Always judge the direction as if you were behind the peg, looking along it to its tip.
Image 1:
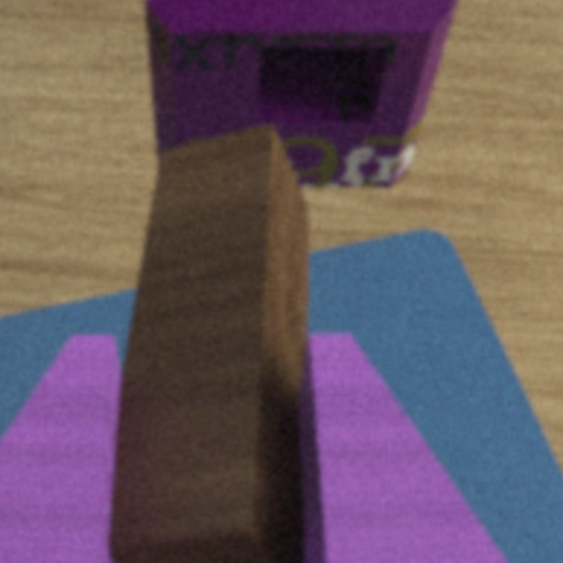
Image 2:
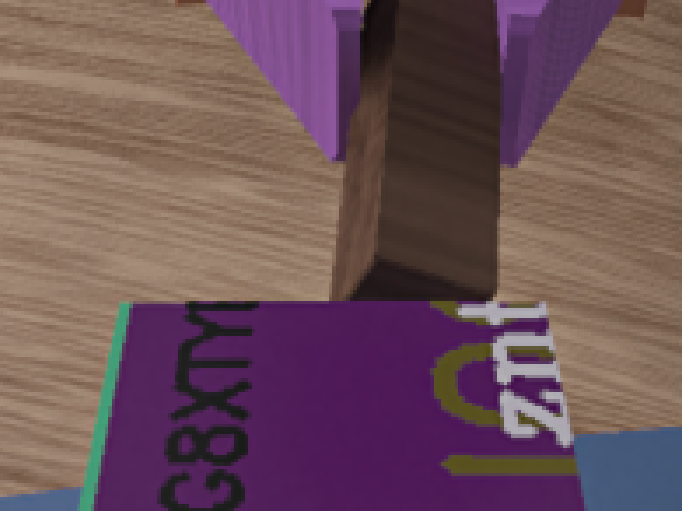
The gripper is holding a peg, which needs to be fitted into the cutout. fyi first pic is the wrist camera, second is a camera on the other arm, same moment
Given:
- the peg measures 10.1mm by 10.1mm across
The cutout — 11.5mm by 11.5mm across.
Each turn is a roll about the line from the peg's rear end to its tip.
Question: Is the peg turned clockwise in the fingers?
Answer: No
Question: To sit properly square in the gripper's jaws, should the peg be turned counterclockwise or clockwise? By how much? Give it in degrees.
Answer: Clockwise, 21.0 degrees
